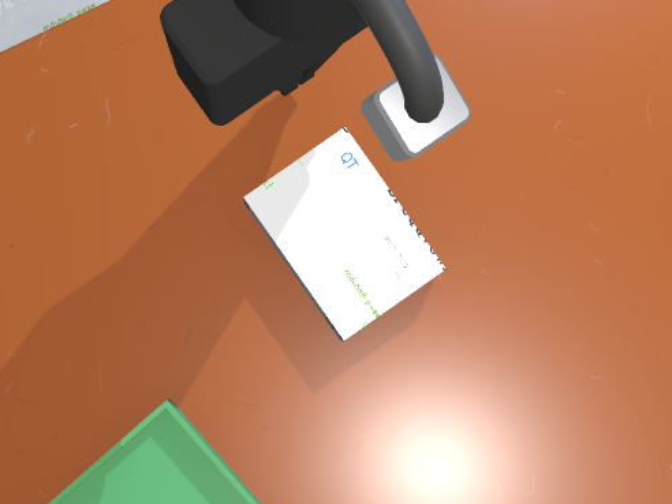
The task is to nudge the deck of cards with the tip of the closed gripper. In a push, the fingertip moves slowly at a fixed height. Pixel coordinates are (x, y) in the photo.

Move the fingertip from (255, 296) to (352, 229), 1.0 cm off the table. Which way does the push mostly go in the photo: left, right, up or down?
right

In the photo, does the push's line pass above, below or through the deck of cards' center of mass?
Through it

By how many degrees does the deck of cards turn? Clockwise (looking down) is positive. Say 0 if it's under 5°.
0
